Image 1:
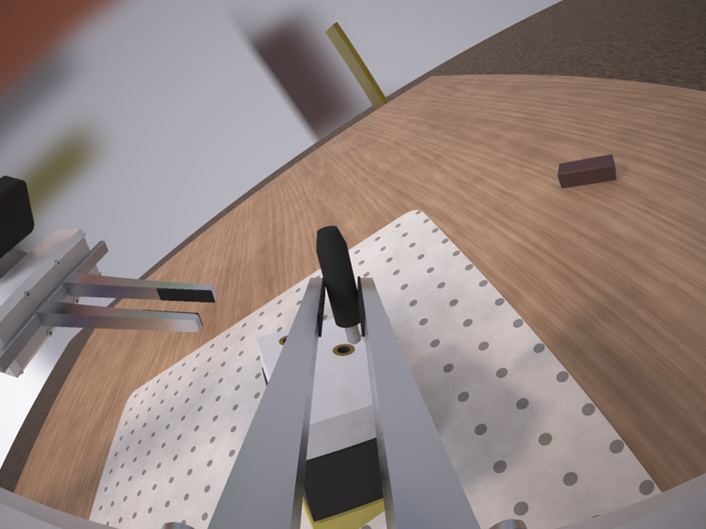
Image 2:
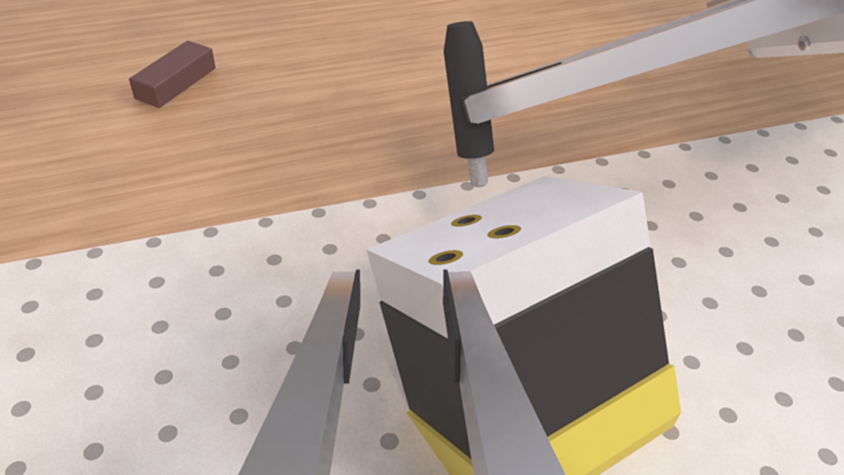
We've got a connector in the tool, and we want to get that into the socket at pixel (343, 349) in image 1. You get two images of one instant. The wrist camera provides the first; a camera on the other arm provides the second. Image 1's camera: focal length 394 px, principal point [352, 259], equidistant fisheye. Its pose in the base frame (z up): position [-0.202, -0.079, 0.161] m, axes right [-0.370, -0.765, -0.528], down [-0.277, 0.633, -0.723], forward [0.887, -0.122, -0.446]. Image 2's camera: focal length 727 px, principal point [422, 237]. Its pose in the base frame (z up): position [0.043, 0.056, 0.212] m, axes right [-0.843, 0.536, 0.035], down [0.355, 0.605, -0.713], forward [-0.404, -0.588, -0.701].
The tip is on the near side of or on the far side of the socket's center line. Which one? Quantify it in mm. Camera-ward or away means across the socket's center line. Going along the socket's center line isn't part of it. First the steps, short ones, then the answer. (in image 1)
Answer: Image 1: tip at [354, 341], socket at [343, 349]
Image 2: tip at [479, 185], socket at [466, 220]
Let g be the gap along the axis, d the offset away from image 1's camera, and s the offset to the right in image 1
s ≈ 5.1 mm
In image 1 it looks 2.9 mm out along the axis: 0.85 g + 0.53 d - 0.01 s = 2.9
In image 2 it looks 6.6 mm across the axis (right is positive): -0.98 d - 0.19 s = 6.6
Solving: g = 8.3 mm, d = -7.7 mm
Final answer: Near side, 7.7 mm
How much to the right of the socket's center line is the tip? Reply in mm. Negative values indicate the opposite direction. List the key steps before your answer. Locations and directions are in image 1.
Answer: Tip at [354, 341], socket at [343, 349]
Gap along the axis ≈ 8.3 mm
Pushed straight in, it lands at [356, 358]
Its miss has a component of 11.8 px right
Scale that way ≈ 2.32 px/mm
Offset = 11.8 / 2.32 = 5.1 mm
Final answer: 5.1
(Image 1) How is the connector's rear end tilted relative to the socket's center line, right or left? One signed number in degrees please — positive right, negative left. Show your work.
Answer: Tip at [354, 341]
30 mm back along its center line: [338, 277]
If it were straight, that would be at [348, 274]
The difference has a component of 9.8 px left
At about 2.63 px/mm, that's 9.8 / 2.63 = 3.7 mm
Its rear end leans asin(3.7 / 30) = 7° that way, so its tip points right
Final answer: -7
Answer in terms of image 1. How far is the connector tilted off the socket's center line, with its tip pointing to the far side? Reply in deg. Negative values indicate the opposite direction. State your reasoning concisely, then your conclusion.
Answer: If it were straight, the connector would be seen about 59° from end-on
It's seen about 55° from end-on
Its rear end leans 59 - 55 = 4° to the near side, so its tip points to the far side
Final answer: 4
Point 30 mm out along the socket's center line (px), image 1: [336, 287]
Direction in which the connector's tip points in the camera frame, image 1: [0.20, 0.90, 0.39]
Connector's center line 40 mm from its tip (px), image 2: [464, 57]
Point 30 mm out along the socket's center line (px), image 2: [444, 126]
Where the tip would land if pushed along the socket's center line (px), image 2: [485, 209]
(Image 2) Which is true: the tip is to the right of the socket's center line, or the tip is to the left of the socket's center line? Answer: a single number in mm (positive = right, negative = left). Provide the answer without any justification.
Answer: 6.5
